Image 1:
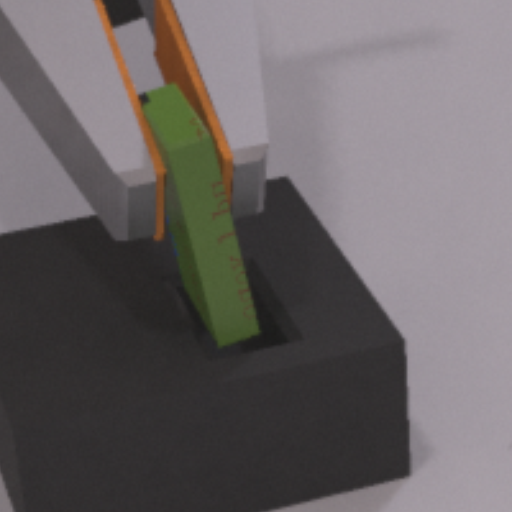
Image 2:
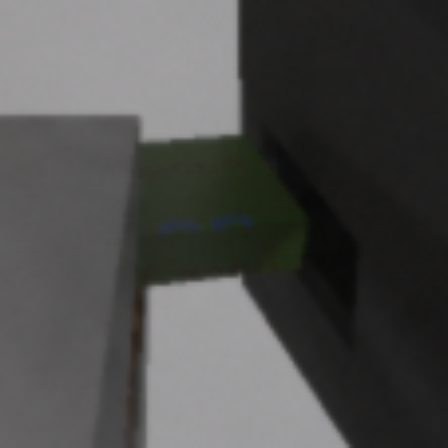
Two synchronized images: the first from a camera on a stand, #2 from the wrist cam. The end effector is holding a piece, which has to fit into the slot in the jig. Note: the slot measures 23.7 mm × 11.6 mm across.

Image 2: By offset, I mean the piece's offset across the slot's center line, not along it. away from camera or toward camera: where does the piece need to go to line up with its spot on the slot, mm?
toward camera, 1.7 mm

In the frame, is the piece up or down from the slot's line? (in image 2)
It's up from the line in the frame.

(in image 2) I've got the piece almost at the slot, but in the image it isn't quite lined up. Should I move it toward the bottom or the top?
bottom

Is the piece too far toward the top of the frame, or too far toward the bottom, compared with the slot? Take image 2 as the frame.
Too far toward the top

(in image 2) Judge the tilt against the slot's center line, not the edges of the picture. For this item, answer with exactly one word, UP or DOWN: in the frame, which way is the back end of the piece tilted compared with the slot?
UP

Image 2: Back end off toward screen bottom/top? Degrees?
Toward screen top, 7°

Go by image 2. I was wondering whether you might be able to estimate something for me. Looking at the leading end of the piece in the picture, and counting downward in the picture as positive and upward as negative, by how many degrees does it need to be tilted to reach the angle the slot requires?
-7°

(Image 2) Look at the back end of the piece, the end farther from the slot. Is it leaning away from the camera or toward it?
Toward it

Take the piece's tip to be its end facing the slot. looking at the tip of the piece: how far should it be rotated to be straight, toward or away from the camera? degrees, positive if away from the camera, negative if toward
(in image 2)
-4°

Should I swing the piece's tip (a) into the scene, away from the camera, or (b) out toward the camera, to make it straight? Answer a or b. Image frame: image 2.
b
